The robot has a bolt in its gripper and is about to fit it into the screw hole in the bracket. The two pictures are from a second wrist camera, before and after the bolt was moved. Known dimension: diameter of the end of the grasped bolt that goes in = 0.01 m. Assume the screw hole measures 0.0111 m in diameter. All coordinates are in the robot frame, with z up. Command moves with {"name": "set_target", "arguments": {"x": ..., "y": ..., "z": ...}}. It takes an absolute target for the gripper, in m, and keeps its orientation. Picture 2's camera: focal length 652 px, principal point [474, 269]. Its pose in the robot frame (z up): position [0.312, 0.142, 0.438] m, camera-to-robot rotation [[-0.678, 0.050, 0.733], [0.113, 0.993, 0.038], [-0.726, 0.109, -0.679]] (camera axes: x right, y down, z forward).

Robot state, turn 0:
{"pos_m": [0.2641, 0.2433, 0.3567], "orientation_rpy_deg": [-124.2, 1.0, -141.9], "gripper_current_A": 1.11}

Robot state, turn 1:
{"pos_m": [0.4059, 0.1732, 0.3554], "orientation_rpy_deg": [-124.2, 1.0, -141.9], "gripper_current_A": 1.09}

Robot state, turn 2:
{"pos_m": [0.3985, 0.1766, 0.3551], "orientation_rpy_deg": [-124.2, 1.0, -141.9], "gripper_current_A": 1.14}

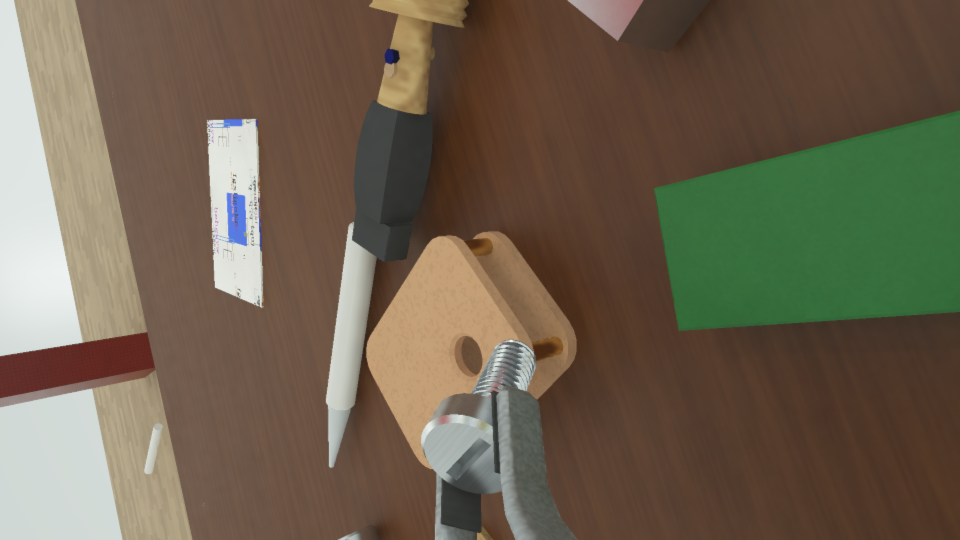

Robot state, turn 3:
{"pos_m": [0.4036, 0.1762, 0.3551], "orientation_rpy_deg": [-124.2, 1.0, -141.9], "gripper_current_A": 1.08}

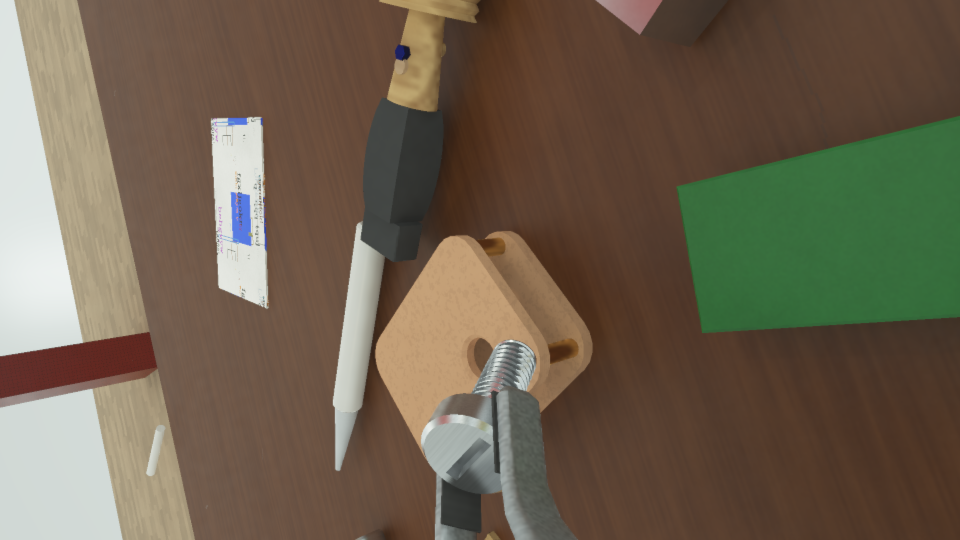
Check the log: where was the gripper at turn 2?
[0.3985, 0.1766, 0.3551]
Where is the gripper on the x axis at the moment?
0.4036 m
